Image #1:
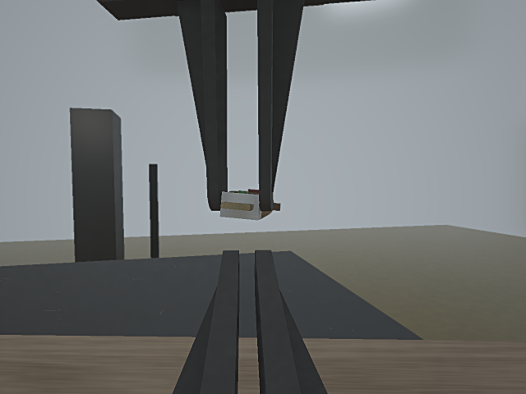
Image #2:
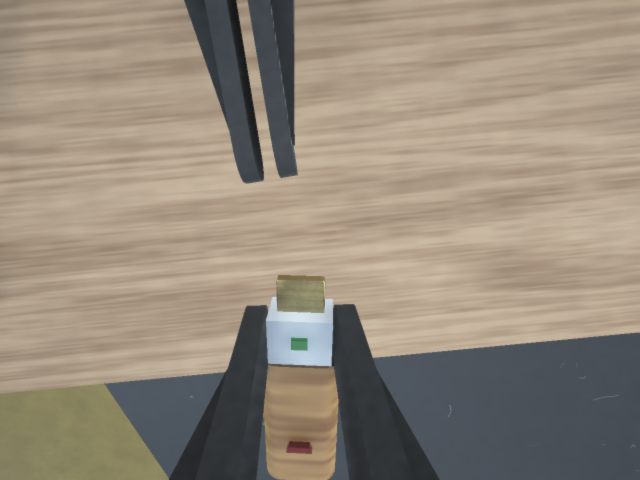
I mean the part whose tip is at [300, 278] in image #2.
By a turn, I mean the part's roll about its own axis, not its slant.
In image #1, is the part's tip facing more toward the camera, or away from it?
toward
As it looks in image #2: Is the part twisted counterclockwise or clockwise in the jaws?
clockwise
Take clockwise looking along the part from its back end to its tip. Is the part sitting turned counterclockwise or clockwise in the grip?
counterclockwise
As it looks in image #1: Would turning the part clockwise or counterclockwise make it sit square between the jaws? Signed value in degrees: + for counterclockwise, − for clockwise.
5
